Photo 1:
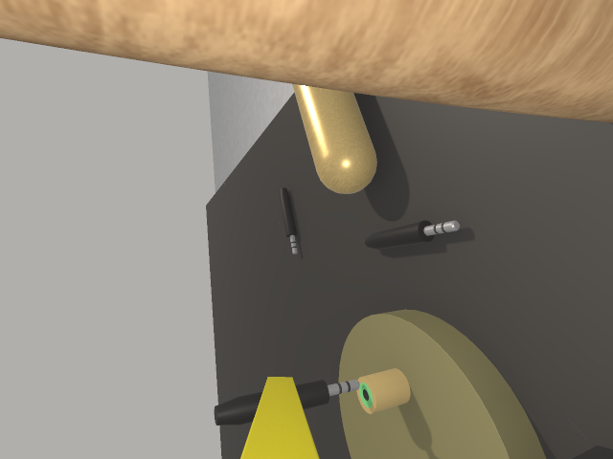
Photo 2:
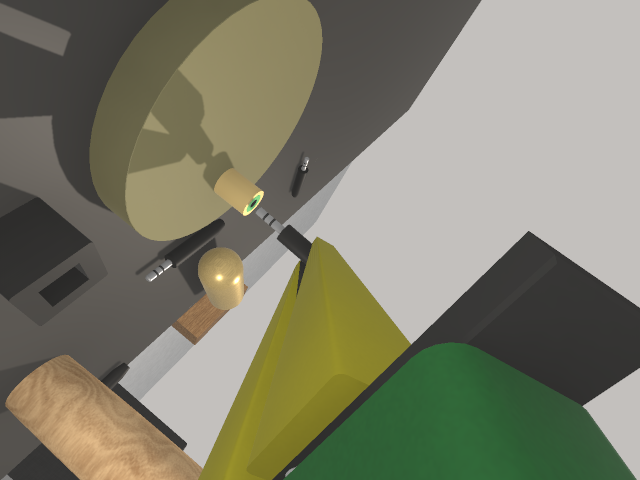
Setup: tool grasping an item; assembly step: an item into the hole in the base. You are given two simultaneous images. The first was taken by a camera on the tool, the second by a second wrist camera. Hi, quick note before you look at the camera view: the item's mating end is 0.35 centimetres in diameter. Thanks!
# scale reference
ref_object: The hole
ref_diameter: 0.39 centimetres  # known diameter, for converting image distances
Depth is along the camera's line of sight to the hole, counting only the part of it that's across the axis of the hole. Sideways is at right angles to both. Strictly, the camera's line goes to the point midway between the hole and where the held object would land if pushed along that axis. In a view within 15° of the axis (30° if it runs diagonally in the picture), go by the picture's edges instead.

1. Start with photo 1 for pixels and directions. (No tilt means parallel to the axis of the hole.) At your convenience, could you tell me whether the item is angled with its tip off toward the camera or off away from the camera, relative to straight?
Away
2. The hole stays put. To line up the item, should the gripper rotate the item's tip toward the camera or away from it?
Rotate the tip 2° toward the camera.
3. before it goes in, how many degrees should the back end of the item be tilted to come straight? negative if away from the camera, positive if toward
-2°
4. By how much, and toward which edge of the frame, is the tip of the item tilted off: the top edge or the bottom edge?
2° toward the bottom edge
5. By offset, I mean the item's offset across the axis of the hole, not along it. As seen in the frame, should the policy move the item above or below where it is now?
Below
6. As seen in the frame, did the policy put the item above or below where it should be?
Above
